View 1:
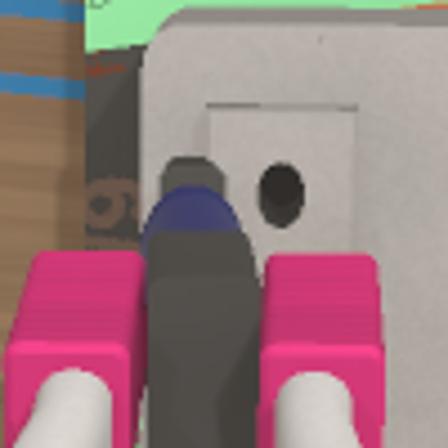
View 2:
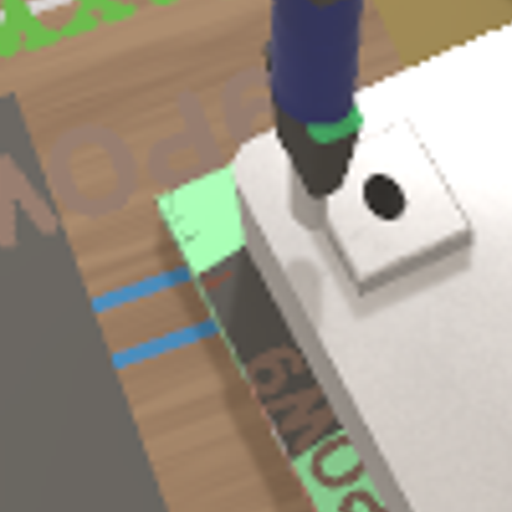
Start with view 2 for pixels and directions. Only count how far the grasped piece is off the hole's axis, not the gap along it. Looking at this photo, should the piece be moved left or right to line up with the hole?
It should be moved right.
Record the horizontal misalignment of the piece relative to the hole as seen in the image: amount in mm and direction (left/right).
7.8 mm left
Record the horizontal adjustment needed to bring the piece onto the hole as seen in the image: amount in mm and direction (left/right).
7.8 mm right
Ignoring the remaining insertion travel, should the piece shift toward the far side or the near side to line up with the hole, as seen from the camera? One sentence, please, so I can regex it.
It should shift toward the far side.
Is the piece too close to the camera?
Yes.
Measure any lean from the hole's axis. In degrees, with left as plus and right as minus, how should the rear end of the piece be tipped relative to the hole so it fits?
+4°
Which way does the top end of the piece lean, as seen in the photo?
Right
